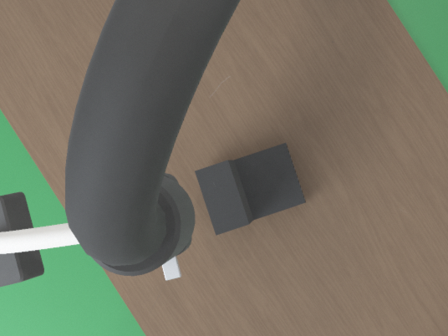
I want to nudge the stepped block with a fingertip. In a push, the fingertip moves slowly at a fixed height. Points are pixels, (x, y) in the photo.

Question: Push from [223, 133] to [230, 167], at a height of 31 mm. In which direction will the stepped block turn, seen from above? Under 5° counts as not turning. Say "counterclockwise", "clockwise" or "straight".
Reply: straight
